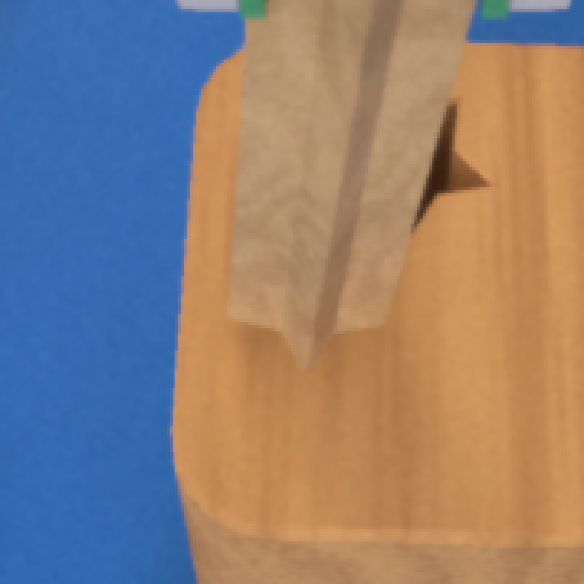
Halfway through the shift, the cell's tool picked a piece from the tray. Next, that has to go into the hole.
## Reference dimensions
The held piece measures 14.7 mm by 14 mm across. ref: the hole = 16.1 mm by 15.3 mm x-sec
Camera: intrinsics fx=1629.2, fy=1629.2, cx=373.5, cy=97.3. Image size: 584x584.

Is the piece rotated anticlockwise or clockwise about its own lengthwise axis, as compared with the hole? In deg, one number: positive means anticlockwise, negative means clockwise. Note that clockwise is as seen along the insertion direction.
1
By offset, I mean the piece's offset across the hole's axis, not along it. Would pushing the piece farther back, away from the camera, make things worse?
No
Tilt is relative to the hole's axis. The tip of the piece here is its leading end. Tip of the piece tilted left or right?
Left
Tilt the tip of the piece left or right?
Right
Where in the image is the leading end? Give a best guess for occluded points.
[307, 298]
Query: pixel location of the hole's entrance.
[410, 158]
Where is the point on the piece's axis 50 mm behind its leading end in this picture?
[354, 11]
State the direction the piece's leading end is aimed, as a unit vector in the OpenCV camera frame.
[-0.10, 0.49, 0.86]
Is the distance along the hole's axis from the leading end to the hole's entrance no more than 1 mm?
Yes
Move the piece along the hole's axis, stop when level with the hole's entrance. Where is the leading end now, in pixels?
[307, 300]
